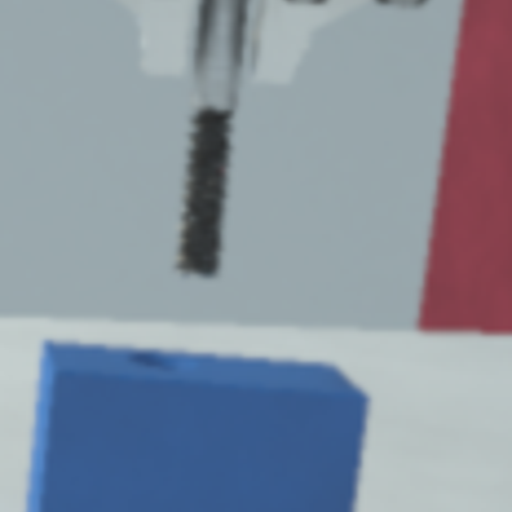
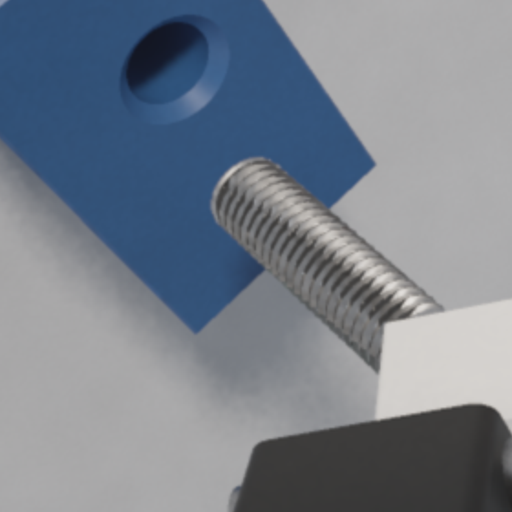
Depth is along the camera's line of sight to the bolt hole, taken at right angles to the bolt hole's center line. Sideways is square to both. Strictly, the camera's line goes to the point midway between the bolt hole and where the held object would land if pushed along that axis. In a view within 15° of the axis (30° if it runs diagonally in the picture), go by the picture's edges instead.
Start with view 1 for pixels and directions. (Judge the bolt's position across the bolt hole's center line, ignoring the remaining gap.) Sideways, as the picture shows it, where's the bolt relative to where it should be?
Too far right

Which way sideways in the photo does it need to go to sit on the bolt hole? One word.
left

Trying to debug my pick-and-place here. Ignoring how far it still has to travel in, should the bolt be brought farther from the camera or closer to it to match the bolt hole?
Farther
